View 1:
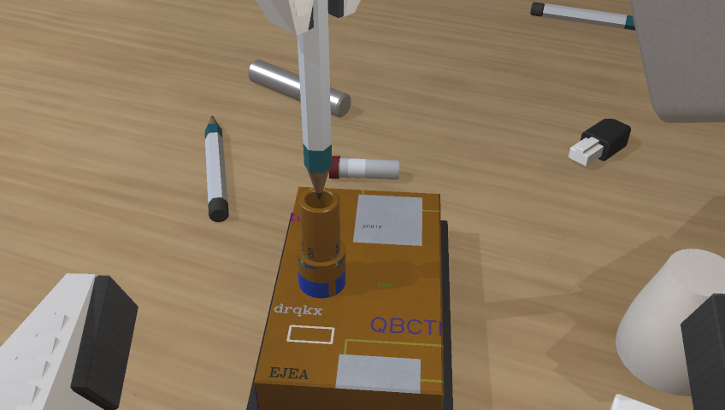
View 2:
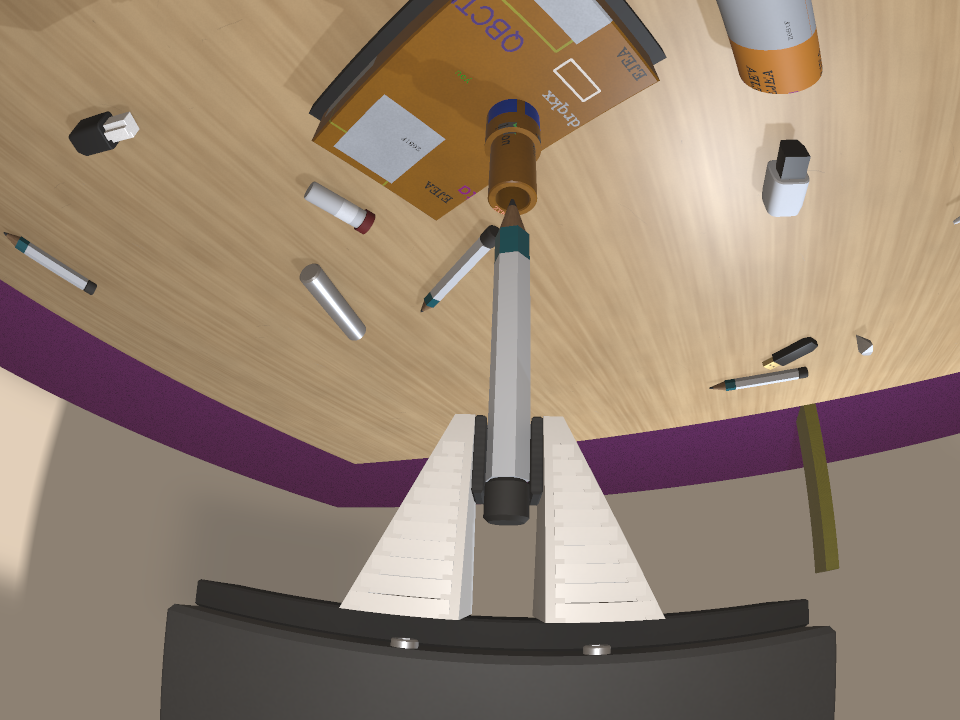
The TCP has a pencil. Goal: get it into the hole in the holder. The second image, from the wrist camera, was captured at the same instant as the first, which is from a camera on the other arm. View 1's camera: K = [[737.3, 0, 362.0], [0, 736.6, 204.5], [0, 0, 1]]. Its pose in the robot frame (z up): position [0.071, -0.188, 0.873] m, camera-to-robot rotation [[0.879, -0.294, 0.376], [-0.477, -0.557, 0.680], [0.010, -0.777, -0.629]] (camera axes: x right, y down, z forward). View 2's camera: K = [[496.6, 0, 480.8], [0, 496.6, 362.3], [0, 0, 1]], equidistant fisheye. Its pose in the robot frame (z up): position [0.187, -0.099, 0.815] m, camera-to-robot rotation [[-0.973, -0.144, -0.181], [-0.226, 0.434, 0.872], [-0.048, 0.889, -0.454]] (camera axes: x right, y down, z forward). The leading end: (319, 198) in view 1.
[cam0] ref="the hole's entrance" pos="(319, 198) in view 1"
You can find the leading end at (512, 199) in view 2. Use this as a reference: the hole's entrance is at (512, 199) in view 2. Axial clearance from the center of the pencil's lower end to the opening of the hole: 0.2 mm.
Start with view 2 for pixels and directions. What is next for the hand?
It's lined up and straight, so slide it straight in.
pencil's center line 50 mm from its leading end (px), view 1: (314, 76)
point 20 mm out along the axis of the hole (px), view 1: (317, 153)
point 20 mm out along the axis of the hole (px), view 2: (511, 250)
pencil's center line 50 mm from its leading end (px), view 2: (510, 346)
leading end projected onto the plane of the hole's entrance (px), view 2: (512, 199)
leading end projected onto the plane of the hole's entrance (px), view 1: (319, 199)
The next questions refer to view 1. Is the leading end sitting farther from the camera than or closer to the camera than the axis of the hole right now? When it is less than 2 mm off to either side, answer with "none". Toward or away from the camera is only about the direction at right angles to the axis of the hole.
none
